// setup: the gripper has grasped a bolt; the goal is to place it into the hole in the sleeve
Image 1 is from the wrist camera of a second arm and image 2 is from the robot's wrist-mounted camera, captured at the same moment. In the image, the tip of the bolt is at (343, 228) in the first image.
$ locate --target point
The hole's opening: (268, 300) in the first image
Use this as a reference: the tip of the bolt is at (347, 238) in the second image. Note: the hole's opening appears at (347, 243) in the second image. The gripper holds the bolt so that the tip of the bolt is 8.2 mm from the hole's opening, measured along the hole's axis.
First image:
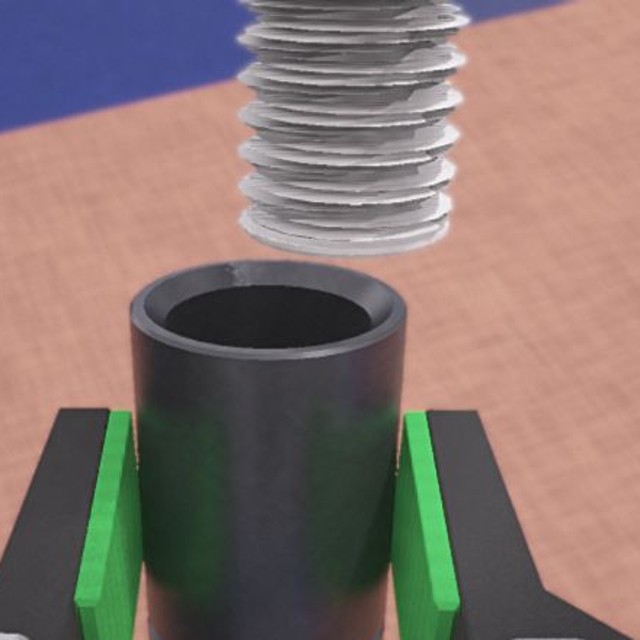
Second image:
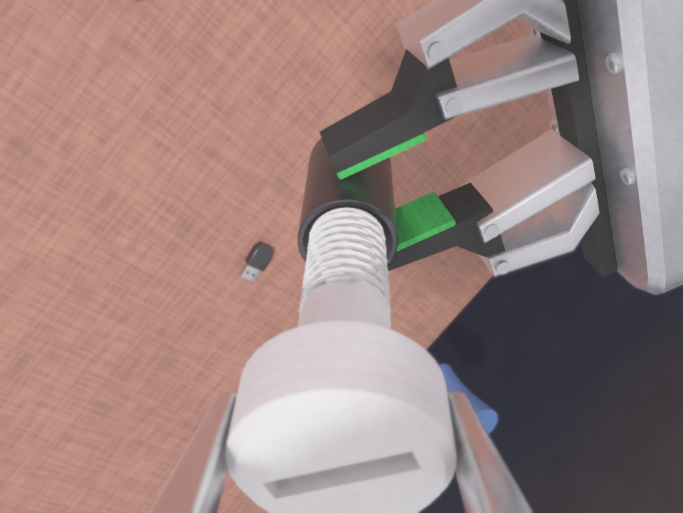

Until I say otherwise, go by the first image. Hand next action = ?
Shift the bolt 7.1 mm to the left and 2.6 mm further from the camera. Then push it straight in.
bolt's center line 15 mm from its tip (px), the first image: (350, 59)
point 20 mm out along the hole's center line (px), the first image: (269, 92)
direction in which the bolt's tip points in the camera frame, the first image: [0.00, 0.89, 0.46]
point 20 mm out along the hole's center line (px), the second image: (346, 290)
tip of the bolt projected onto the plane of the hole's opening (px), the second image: (347, 220)
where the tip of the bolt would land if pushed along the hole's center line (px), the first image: (340, 311)

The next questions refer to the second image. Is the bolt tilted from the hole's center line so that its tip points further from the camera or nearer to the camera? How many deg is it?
0 degrees
